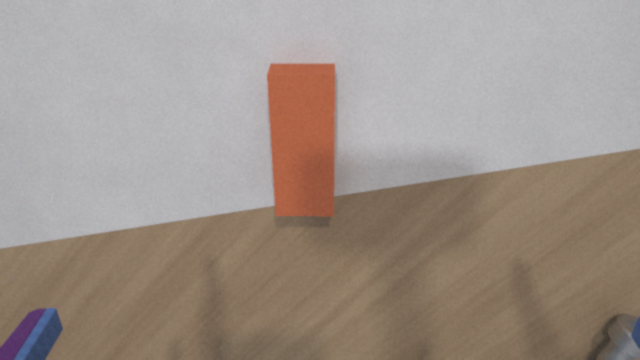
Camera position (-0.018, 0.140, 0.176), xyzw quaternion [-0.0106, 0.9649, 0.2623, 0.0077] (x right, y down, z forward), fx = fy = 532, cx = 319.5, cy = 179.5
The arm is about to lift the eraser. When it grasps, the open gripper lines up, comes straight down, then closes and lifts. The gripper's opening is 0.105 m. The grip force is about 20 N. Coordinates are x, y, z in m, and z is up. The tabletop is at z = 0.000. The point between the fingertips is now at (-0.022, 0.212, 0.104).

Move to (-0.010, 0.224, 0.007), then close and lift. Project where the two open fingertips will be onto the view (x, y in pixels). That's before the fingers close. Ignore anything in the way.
(155, 142) and (452, 144)

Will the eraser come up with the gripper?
Yes.

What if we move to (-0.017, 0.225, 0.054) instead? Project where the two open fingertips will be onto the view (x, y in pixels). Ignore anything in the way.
(134, 220) and (512, 223)
